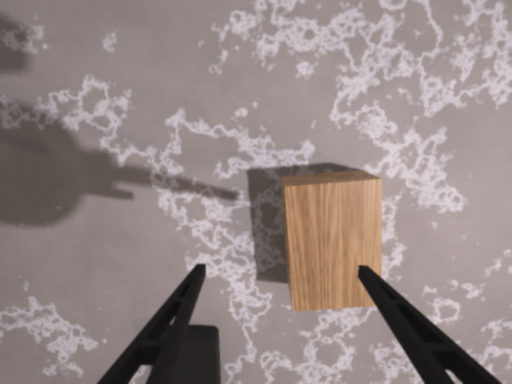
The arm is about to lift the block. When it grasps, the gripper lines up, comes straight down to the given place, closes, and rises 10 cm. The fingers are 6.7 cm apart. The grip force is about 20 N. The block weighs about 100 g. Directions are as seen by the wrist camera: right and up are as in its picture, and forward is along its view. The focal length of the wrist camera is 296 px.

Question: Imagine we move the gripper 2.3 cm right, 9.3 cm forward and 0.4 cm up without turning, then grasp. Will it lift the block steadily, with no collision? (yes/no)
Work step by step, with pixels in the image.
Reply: Open fingertips: (256, 232) and (345, 233)
Their height above the table: -0.4 cm
Way in: a finger hits the block at (368, 259).
Answer: no

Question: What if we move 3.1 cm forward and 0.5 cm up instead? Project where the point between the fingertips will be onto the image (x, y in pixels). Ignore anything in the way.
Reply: (276, 246)

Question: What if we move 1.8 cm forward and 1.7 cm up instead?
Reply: (278, 226)

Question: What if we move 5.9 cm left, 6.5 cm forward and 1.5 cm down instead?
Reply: (184, 266)

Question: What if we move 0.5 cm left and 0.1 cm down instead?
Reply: (271, 273)

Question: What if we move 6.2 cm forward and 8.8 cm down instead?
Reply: (273, 380)

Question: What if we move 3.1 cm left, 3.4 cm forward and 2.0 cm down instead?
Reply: (220, 289)
